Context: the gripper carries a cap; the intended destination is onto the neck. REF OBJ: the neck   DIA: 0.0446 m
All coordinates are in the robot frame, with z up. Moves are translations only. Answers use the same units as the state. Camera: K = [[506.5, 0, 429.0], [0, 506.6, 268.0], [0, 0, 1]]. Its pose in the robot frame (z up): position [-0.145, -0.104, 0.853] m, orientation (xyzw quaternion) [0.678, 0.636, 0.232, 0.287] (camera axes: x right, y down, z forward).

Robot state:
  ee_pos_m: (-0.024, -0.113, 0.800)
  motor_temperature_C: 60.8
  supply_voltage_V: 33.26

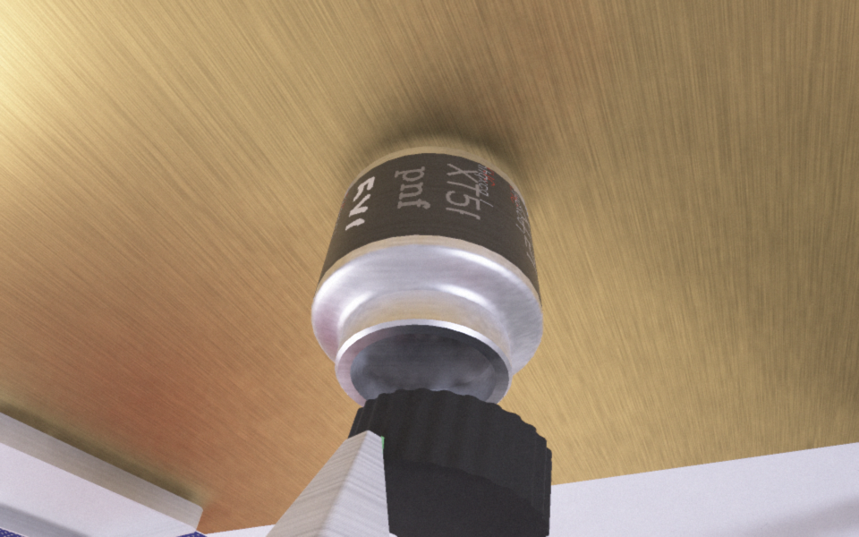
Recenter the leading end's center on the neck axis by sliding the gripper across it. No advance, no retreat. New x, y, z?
(-0.038, -0.119, 0.800)
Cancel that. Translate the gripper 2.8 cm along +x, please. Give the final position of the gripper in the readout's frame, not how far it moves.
(0.004, -0.113, 0.800)
